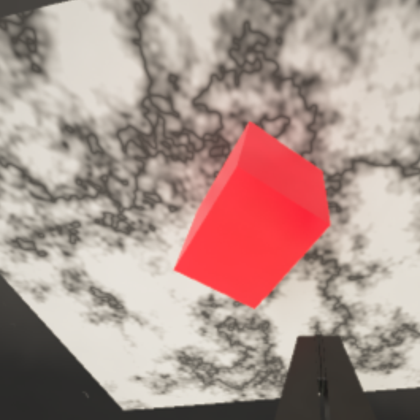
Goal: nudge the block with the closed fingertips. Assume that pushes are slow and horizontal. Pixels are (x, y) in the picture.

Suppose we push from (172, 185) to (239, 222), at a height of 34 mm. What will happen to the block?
It slides along with almost no turn.
